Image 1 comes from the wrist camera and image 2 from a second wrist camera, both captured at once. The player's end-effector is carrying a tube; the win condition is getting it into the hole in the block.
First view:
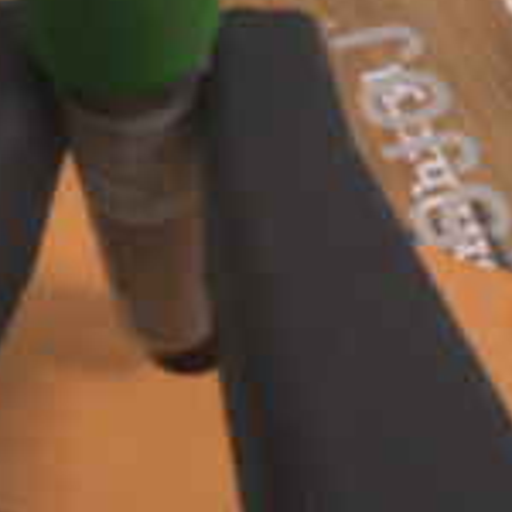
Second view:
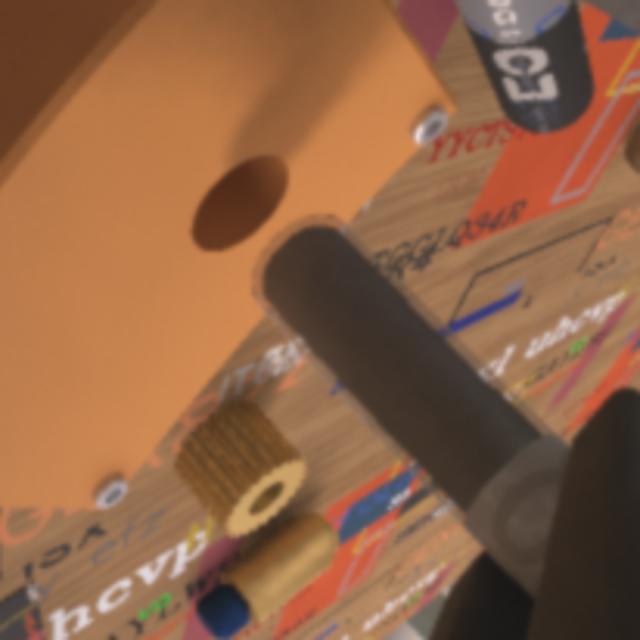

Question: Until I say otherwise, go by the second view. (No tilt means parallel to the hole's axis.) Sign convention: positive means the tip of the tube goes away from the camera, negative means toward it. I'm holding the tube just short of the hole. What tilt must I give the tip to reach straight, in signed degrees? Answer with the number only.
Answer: -2.9
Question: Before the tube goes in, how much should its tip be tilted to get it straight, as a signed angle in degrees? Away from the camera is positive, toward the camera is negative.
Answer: -2.9°
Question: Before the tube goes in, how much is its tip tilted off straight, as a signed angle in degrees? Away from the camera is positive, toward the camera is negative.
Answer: +2.9°
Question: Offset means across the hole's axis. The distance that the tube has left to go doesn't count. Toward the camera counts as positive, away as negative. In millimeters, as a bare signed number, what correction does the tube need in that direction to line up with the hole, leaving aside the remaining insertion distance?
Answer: -3.9
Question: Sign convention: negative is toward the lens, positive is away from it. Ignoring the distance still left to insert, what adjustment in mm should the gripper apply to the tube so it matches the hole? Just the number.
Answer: 3.9
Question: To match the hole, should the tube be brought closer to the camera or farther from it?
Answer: Farther
